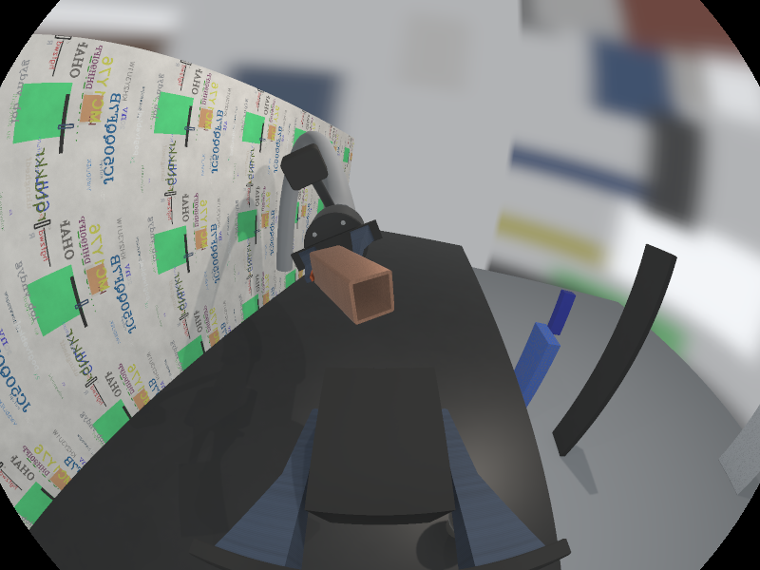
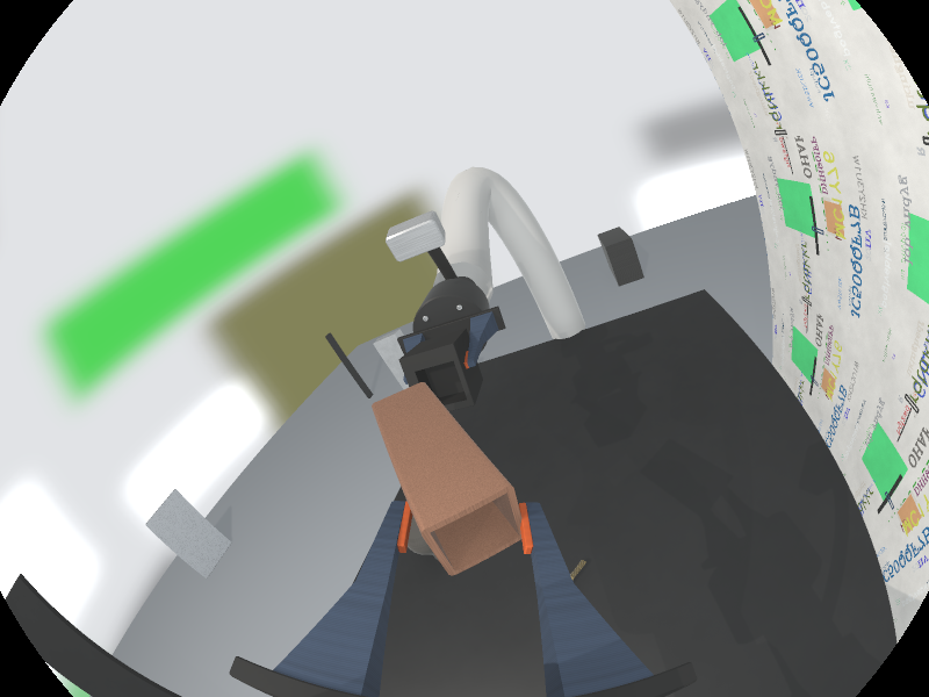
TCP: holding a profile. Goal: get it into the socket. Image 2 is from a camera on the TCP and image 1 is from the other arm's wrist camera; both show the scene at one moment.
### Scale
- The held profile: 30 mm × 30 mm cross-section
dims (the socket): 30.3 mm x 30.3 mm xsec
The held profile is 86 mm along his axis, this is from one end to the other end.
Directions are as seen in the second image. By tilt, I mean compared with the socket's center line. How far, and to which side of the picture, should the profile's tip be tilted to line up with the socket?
33° to the right

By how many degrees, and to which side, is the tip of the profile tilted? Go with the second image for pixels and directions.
33° to the left

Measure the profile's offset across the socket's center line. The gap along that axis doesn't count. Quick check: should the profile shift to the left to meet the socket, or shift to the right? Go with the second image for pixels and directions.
It should shift to the right.

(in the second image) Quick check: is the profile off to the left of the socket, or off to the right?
It's off to the left.

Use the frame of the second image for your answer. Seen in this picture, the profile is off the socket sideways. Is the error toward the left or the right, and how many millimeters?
Toward the left, 1.1 mm

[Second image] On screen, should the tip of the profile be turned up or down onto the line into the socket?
down

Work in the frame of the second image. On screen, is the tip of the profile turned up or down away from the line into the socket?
up

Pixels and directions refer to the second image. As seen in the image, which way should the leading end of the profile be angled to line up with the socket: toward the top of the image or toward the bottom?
bottom

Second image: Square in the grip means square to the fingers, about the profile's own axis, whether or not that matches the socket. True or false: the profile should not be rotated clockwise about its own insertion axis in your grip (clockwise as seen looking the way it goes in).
False

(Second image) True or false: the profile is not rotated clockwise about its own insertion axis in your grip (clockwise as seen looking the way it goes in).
True

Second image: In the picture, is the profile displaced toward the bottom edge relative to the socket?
No

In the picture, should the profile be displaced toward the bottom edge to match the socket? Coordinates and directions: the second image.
Yes

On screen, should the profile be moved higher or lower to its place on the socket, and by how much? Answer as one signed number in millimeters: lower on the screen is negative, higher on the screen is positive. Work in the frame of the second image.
-8.9 mm
